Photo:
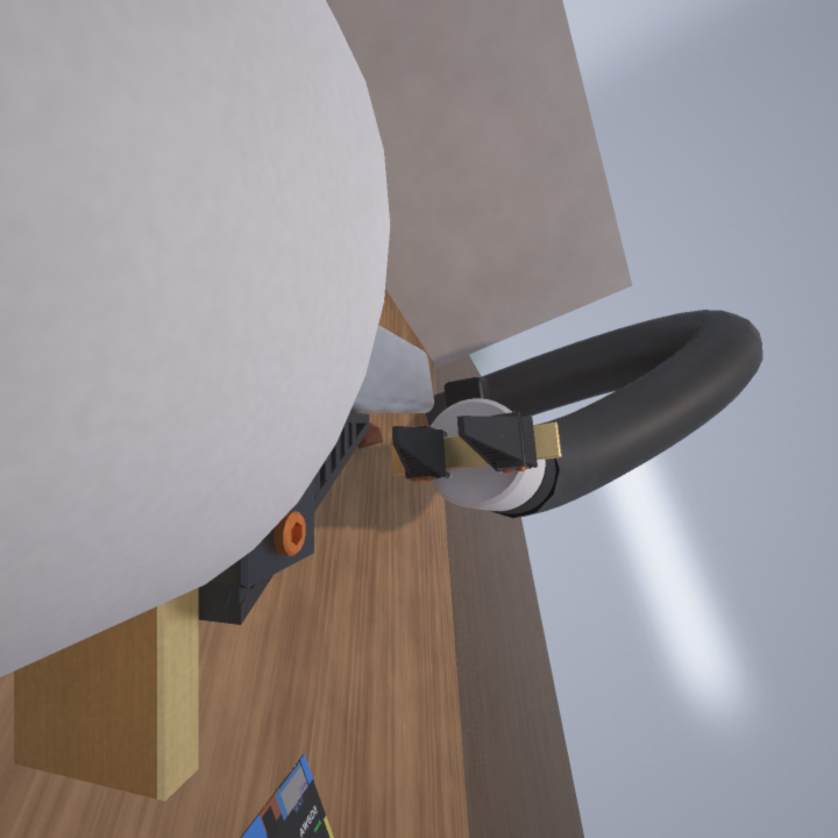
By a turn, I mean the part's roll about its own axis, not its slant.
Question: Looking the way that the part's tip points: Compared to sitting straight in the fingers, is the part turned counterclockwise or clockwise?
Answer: Counterclockwise
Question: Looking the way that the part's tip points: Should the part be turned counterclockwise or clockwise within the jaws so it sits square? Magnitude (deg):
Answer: 8.0 degrees clockwise
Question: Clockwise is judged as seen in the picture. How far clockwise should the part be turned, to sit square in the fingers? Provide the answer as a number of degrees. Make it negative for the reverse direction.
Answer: 8.0
